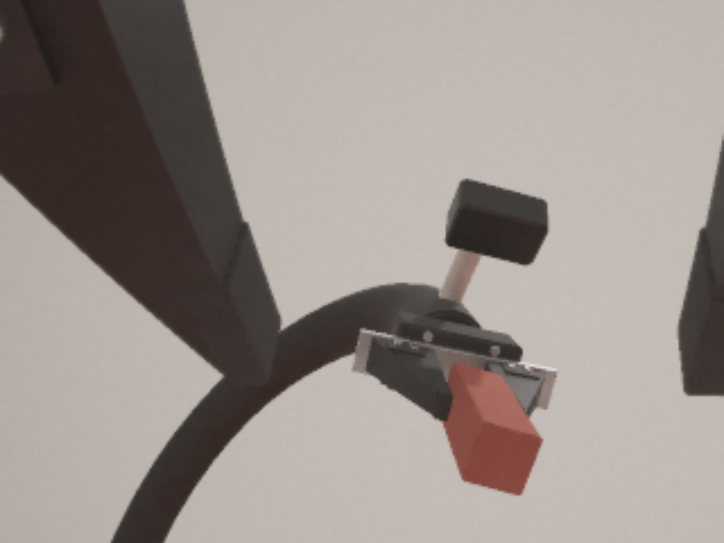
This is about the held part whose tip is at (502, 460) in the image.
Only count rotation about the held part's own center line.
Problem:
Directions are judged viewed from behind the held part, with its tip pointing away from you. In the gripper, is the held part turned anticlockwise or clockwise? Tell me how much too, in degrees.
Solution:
anticlockwise, 6 deg
